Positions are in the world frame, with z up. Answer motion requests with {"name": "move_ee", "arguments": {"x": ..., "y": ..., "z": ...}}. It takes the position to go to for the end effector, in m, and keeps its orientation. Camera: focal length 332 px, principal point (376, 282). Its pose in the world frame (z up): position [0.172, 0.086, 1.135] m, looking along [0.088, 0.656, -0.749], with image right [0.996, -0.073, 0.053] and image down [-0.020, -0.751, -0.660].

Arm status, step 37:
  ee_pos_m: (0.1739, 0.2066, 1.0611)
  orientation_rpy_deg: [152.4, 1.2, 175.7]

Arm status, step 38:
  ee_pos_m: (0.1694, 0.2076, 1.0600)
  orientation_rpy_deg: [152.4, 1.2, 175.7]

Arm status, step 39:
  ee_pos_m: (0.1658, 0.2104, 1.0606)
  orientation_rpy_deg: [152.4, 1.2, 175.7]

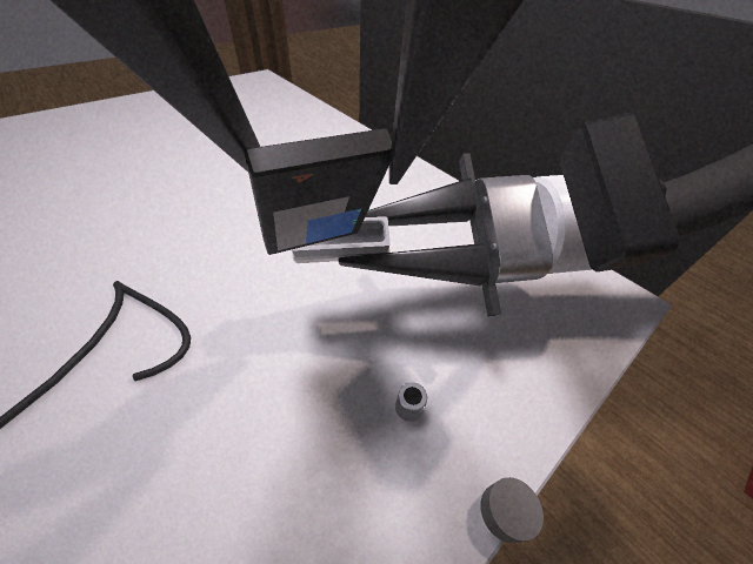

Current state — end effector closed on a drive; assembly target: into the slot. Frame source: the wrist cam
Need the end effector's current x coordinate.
0.1658 m
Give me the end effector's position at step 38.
(0.1694, 0.2076, 1.0600)
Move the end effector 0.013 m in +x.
{"name": "move_ee", "arguments": {"x": 0.1788, "y": 0.2104, "z": 1.0606}}
